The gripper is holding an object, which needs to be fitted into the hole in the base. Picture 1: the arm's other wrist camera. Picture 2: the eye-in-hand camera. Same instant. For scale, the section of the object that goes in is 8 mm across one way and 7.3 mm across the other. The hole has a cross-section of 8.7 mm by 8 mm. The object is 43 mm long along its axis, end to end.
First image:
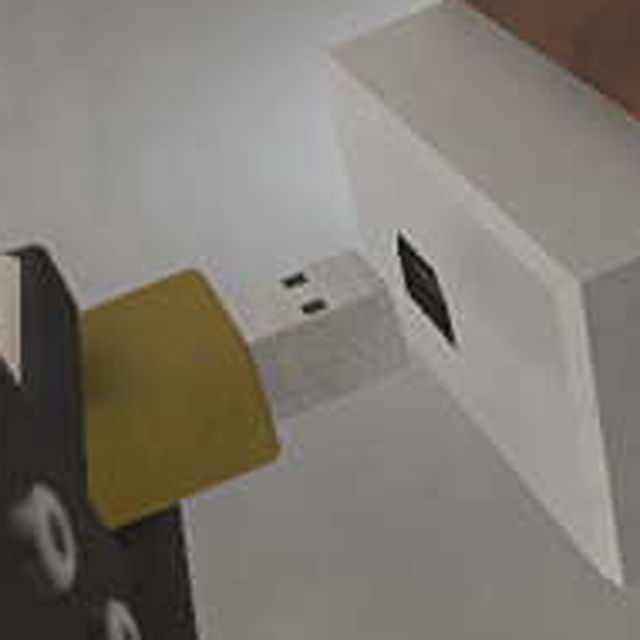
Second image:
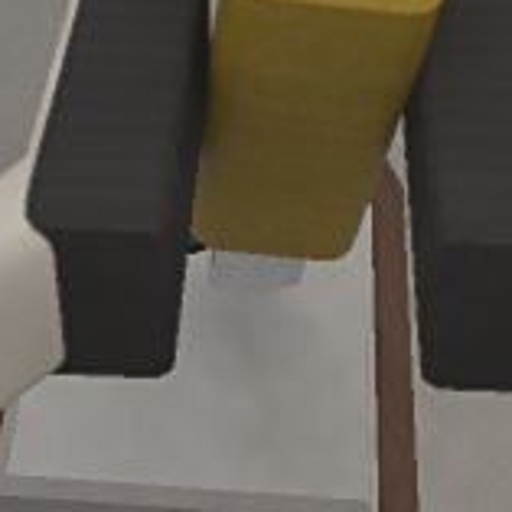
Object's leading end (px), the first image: [379, 301]
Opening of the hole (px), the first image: [423, 286]
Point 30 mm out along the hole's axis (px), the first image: [97, 422]
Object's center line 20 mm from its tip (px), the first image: [143, 398]
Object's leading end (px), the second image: [256, 247]
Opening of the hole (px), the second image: [186, 206]
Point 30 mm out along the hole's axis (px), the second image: [212, 7]
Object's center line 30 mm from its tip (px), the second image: [308, 40]
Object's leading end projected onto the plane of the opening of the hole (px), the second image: [248, 279]
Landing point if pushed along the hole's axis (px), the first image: [449, 272]

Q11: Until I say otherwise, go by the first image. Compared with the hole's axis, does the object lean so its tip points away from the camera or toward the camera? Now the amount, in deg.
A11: Away, 0.8 deg

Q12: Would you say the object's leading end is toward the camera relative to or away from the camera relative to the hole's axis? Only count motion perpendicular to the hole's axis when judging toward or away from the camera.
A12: Toward

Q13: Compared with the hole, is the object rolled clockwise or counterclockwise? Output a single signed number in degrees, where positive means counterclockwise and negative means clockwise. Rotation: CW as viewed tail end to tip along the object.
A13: -0.7

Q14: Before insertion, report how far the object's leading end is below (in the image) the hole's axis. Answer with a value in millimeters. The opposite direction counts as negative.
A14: -0.3
